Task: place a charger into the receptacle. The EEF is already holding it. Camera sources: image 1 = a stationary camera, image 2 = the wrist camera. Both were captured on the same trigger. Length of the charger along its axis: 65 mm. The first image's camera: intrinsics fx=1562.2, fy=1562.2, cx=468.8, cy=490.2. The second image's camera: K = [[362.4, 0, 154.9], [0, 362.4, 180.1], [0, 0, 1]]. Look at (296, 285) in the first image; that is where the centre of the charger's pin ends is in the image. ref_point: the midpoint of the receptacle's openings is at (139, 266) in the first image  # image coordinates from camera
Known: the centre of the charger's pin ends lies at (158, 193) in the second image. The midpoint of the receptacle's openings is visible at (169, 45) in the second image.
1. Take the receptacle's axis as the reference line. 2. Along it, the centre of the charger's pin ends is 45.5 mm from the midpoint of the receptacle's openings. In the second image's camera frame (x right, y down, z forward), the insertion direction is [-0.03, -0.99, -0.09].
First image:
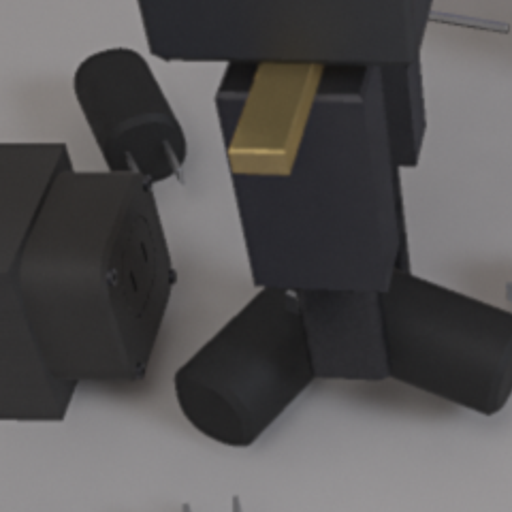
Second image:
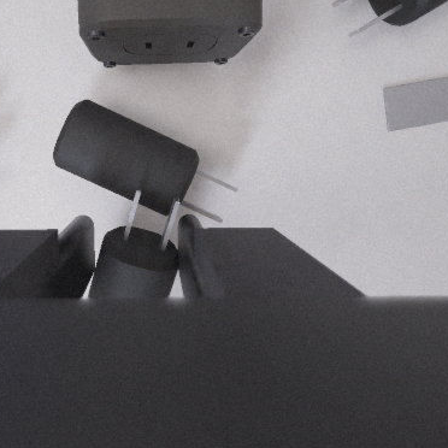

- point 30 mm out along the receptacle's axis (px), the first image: (243, 267)
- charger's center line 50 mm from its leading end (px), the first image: (462, 349)
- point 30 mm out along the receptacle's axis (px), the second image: (172, 144)
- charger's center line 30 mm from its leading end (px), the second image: (134, 273)
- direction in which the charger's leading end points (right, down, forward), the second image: [0.27, -0.93, -0.26]
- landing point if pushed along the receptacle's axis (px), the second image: (153, 47)
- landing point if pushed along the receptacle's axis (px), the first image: (136, 283)

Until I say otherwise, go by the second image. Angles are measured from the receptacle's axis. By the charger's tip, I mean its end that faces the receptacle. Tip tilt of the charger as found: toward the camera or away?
As found, the tip is tilted 10.2° toward the camera.

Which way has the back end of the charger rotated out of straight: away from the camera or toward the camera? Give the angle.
Away from the camera, 10.2°

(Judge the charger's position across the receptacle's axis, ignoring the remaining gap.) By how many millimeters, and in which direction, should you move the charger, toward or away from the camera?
2 mm toward the camera

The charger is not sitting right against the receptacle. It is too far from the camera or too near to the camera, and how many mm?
Too far from the camera, by 2 mm.

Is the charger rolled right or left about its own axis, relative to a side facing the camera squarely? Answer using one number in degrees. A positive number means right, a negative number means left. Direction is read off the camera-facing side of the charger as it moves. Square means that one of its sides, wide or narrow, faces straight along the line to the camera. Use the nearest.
+4.5

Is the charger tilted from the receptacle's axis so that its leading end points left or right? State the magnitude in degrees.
right, 18.0 degrees
